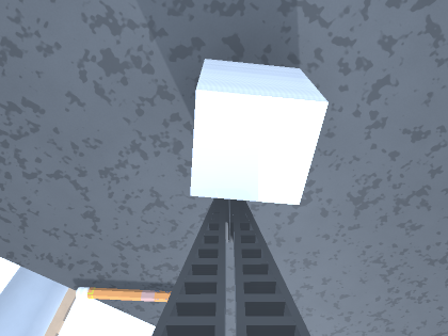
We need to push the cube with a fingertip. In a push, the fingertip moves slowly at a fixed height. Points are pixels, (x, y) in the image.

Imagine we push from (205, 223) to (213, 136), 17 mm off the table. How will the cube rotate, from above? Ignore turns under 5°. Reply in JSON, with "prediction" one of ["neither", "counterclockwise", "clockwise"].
{"prediction": "clockwise"}
